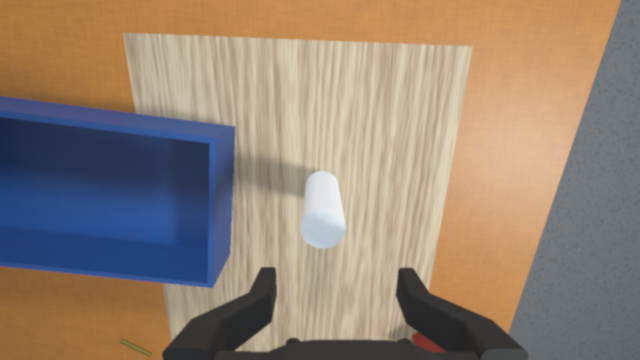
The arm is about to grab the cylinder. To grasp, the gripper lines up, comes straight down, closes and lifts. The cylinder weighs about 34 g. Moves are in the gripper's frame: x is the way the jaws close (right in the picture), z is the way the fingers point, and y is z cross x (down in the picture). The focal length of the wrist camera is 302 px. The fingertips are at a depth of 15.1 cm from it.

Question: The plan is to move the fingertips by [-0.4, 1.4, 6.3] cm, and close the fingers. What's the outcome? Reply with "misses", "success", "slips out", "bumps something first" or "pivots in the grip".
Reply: misses

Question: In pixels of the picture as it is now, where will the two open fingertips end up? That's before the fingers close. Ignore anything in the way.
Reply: [283, 242] and [367, 242]
